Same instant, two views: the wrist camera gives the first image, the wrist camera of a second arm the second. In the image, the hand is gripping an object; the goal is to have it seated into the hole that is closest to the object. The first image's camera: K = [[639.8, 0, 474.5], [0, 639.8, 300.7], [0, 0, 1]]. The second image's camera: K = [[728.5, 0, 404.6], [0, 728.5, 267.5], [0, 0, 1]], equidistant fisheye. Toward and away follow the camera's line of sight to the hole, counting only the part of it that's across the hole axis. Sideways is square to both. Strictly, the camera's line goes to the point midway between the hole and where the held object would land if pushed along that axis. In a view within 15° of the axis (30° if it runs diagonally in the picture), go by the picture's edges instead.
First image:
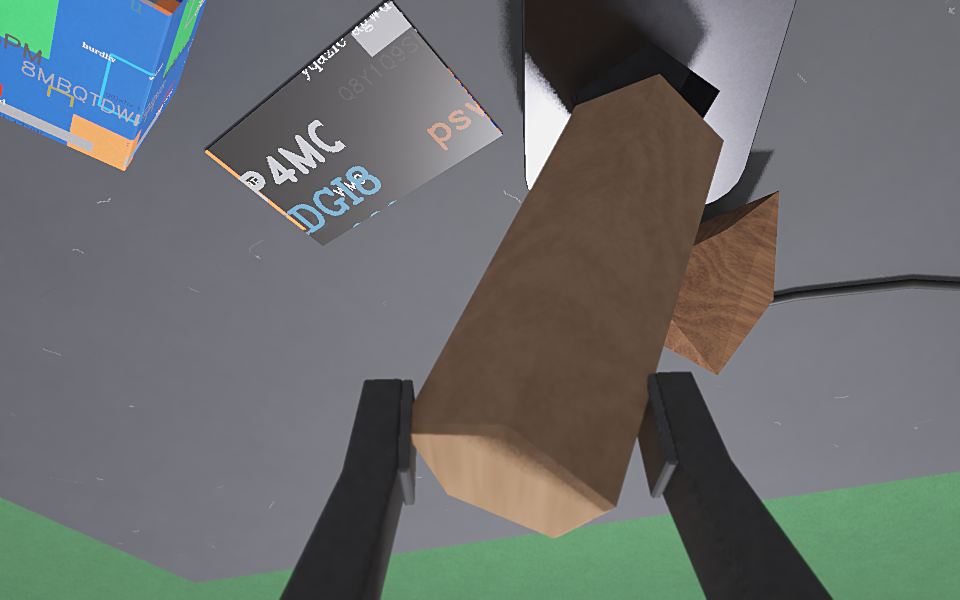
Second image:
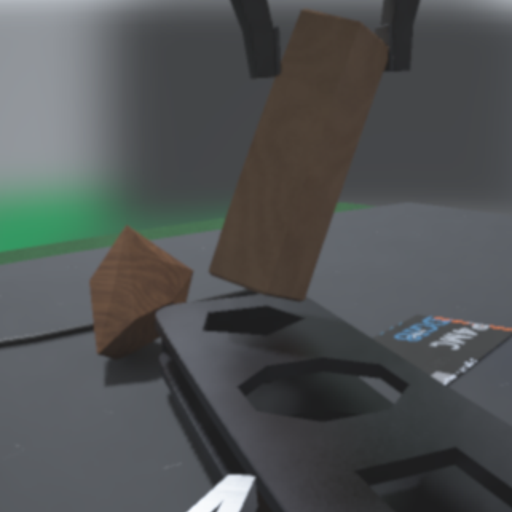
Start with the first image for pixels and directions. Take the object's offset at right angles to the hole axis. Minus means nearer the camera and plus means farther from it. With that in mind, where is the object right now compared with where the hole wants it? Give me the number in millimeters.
-1.2 mm

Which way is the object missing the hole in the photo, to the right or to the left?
It's missing it to the left.

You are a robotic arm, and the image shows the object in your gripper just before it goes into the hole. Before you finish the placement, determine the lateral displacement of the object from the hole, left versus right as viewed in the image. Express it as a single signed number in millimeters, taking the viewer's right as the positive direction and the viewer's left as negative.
-0.8 mm

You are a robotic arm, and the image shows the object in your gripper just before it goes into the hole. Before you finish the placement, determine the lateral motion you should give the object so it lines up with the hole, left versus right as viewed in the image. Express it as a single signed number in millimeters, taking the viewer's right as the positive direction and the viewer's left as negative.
+0.8 mm

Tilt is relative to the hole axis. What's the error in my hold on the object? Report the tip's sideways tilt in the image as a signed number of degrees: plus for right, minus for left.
21.0°

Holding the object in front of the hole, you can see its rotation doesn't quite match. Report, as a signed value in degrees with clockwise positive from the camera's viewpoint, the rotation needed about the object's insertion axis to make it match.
-3.8 degrees
